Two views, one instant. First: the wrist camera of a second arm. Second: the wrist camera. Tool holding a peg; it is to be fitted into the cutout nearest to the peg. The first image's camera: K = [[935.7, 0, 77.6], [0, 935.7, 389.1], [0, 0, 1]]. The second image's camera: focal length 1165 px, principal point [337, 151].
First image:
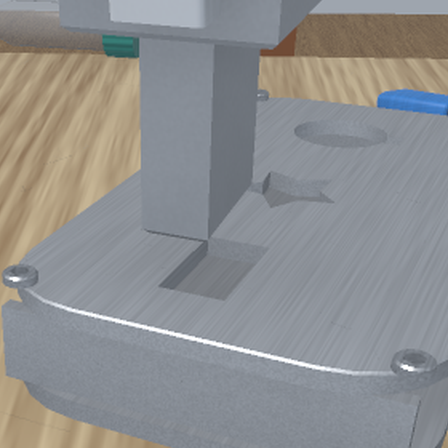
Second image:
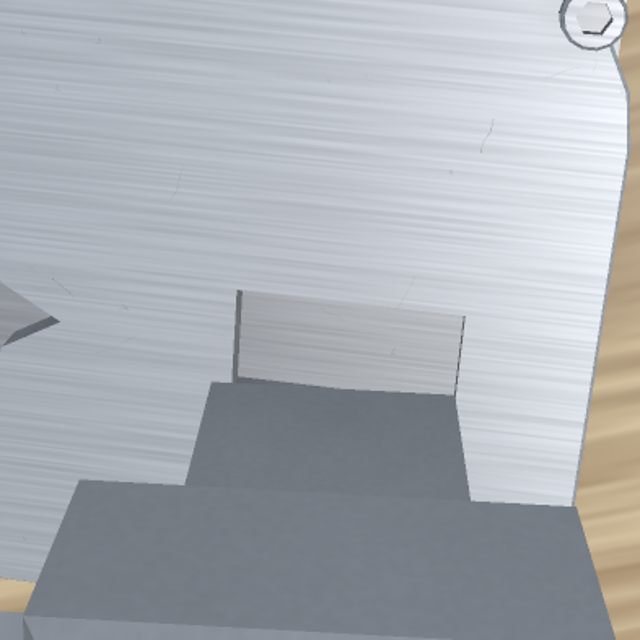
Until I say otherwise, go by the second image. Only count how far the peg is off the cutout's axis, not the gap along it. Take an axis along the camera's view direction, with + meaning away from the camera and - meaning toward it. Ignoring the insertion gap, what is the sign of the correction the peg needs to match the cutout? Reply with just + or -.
-
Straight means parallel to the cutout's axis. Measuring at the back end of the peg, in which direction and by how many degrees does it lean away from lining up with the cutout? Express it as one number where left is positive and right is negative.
-5°
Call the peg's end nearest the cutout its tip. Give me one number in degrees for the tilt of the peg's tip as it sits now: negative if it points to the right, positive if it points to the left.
+5°
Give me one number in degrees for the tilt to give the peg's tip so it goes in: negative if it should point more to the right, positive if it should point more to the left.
-5°
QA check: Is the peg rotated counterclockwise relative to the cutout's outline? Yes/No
Yes
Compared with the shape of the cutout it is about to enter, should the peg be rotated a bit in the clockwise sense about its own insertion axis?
Yes
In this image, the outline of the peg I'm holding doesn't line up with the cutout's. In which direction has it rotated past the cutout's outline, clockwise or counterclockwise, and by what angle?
Counterclockwise, 2°.
